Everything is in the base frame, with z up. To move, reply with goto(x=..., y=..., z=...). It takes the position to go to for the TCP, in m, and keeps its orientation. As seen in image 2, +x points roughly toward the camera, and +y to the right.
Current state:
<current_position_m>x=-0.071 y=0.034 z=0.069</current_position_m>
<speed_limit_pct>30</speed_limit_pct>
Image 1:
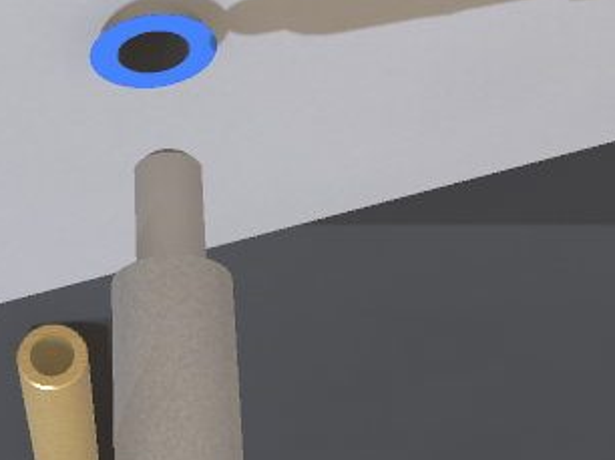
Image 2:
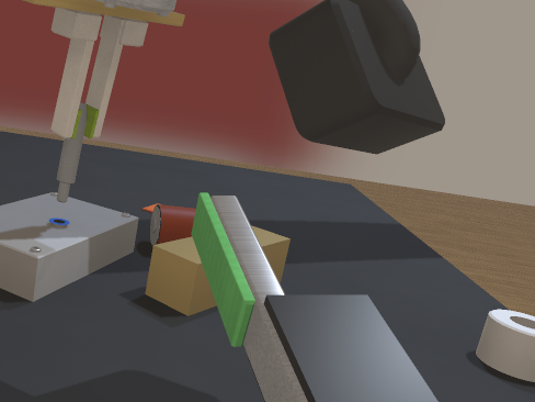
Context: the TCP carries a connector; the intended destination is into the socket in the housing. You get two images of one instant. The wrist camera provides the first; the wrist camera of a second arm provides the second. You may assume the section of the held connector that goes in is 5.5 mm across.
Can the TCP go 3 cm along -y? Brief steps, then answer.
Now at x=-0.071 y=0.034 z=0.069
Move by x=0.000 y=-0.030 z=0.000
x: -0.071 + 0.000 = -0.071
y: 0.034 - 0.030 = 0.004
z: 0.069 + 0.000 = 0.069
Answer: goto(x=-0.071, y=0.004, z=0.069)
